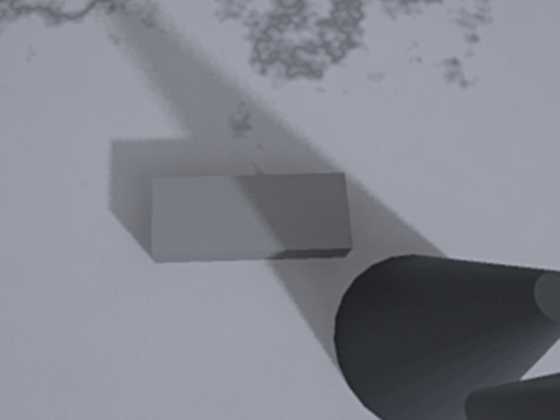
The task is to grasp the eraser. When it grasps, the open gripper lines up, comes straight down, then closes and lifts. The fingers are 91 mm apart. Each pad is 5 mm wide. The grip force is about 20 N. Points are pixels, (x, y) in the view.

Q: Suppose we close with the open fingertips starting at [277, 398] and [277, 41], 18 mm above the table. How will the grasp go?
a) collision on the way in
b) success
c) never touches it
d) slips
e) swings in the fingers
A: c
